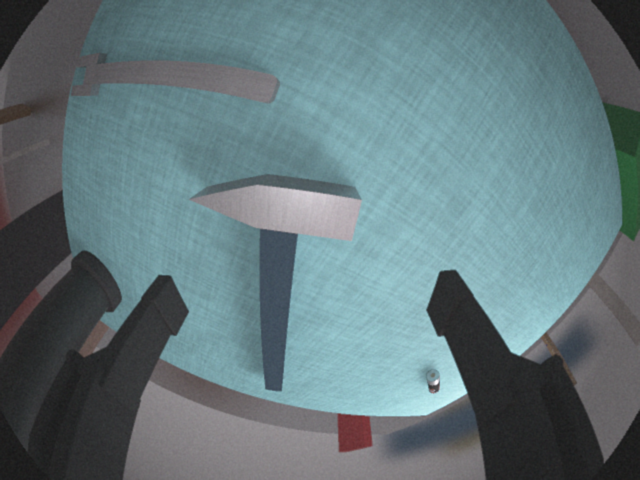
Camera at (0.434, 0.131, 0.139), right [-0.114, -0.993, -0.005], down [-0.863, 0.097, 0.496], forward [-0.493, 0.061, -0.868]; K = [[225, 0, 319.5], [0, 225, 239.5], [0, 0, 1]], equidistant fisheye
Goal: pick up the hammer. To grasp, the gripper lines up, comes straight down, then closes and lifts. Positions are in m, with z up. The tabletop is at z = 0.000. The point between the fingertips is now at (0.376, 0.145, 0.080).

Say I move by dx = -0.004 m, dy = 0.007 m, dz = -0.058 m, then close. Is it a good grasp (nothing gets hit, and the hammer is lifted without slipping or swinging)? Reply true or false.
false
